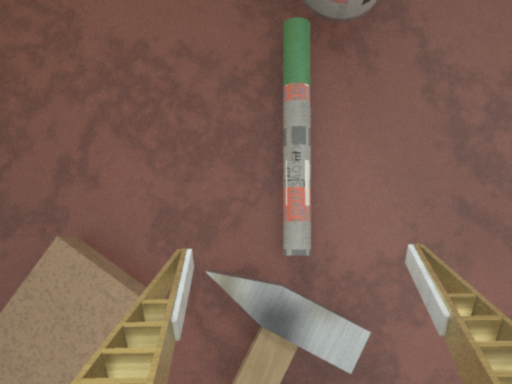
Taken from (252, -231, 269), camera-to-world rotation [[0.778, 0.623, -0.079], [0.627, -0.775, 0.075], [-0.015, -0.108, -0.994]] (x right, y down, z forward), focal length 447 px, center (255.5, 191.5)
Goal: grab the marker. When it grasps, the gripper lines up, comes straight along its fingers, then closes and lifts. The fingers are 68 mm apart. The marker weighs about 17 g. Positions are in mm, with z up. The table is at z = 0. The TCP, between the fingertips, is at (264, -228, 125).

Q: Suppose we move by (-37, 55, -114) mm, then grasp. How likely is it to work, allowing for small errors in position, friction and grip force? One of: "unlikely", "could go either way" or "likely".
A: could go either way

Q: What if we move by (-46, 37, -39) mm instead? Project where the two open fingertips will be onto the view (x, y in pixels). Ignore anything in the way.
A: (179, 116) and (341, 112)

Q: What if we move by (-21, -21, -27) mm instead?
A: (128, 263) and (306, 259)

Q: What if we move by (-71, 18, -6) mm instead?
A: (73, 87) and (267, 82)

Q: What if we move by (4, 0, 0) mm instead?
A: (203, 266) and (416, 261)
